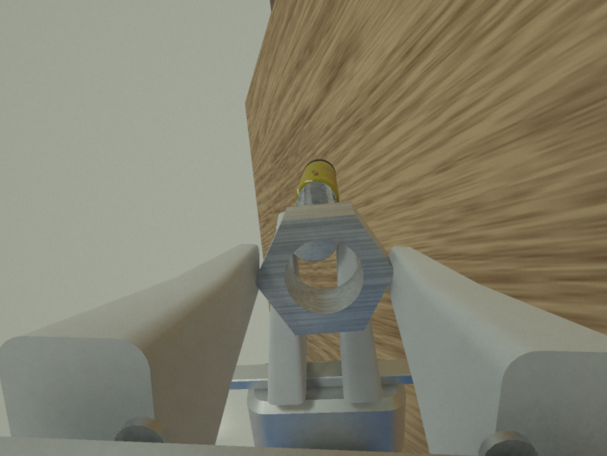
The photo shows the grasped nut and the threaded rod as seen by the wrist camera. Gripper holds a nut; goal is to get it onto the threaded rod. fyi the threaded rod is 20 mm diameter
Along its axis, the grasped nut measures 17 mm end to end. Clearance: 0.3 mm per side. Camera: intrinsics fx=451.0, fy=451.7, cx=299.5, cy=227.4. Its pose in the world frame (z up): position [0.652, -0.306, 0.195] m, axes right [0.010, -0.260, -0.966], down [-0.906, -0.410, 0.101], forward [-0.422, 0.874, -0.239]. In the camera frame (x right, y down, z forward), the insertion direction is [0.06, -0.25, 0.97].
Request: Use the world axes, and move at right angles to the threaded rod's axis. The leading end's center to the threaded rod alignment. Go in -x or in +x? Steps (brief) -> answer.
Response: Move right ≈ -3.9 mm, along [-0.02, -0.32, -0.95]
Move away from the camera ≈ 2.7 mm, along [-0.98, -0.16, 0.08]
x: -3.9 × -0.02 + 2.7 × -0.98 = -2.6 mm
=> -x
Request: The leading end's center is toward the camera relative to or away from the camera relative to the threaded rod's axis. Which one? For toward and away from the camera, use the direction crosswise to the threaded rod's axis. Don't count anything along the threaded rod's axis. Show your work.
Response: Leading end at (324,256), threaded rod at (313,237)
Gap along the axis ≈ 29.9 mm
Pushed straight on, it lands at (324,230)
Its miss has a component of 7.2 px toward the camera
Scale that way ≈ 2.66 px/mm
Offset = 7.2 / 2.66 = 2.7 mm
=> Toward
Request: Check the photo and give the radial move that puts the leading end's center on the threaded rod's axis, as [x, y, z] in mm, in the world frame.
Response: [-2.6, 0.8, 3.9]
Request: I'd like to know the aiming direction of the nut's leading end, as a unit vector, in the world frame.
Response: [-0.18, 0.93, -0.31]
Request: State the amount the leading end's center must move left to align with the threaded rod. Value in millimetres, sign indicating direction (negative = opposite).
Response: +3.9
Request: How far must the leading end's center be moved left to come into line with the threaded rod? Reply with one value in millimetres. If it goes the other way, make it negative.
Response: +3.9
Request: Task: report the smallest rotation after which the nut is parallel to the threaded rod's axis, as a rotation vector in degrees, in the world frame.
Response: [0, 0, 0]
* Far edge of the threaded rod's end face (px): (312,260)
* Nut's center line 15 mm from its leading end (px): (323,274)
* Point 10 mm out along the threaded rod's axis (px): (312,245)
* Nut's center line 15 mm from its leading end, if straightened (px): (323,274)
